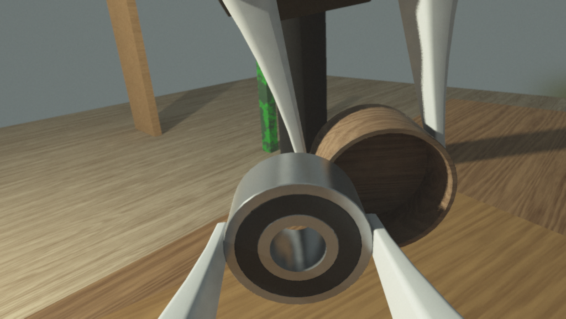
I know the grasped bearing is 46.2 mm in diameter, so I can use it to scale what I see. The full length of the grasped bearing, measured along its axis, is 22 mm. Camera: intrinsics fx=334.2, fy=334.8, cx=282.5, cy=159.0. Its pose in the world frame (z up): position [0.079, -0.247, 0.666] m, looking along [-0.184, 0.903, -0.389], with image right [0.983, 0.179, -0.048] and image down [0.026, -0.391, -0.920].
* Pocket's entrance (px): (385, 194)
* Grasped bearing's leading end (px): (295, 210)
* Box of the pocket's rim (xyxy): [321, 133, 451, 246]
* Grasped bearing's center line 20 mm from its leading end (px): (297, 244)
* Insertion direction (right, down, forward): [0.00, -0.40, 0.92]
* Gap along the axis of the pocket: 1 mm
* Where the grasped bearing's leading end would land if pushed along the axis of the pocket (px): (295, 208)
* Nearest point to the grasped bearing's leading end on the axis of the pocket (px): (386, 195)
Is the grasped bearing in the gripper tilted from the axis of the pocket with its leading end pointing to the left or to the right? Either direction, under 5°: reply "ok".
ok
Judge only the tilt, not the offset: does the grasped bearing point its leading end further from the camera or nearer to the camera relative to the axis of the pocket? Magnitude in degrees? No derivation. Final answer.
0°
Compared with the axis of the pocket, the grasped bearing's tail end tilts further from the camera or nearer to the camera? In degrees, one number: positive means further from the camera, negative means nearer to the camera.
0
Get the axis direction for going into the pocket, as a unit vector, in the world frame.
[-0.18, 0.98, 0.02]
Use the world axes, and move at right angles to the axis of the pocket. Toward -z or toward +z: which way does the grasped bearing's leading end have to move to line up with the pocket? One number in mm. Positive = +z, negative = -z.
4
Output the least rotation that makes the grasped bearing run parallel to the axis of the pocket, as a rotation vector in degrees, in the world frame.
[0, 0, 0]
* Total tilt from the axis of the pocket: 0°
